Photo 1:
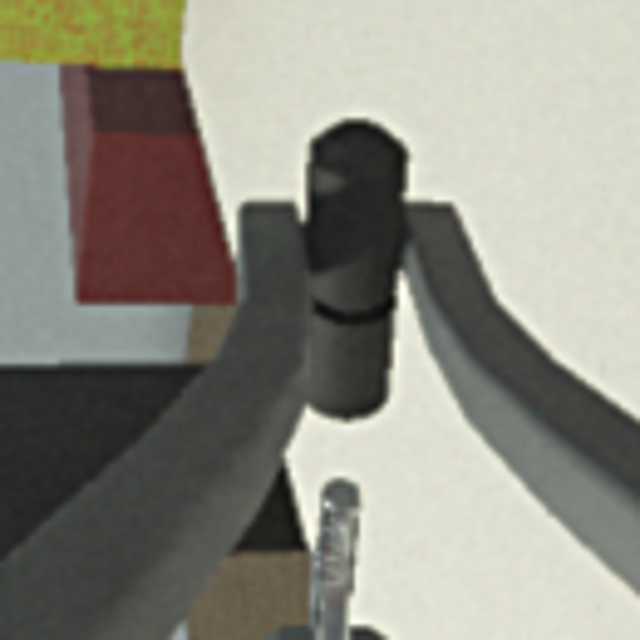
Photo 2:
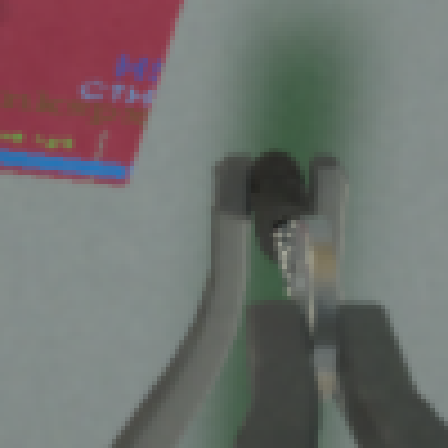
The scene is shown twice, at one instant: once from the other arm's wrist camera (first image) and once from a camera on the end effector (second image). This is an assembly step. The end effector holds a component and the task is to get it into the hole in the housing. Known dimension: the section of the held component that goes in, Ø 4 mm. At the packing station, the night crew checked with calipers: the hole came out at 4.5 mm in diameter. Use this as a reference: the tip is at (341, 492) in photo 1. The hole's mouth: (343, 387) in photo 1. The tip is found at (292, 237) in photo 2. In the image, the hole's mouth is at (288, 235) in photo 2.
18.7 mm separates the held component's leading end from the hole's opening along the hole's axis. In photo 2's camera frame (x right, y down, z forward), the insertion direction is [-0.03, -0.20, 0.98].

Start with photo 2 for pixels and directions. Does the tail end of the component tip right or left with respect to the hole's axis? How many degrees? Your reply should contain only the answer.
1 degree right

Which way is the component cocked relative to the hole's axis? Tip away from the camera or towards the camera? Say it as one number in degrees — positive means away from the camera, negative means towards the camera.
0

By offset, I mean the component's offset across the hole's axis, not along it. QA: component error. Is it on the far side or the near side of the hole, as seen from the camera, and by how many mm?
Near side, 7 mm

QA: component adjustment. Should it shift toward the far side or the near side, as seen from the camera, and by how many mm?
Far side, 7 mm

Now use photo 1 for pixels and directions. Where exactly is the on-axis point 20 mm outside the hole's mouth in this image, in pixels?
(331, 563)

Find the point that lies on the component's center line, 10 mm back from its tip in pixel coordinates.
(334, 570)

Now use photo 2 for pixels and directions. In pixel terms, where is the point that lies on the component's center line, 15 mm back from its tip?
(308, 294)

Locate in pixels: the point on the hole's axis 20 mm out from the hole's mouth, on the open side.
(304, 301)

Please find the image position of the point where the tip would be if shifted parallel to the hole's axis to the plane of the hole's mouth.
(279, 183)

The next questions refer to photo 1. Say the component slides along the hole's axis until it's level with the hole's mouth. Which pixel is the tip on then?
(352, 332)
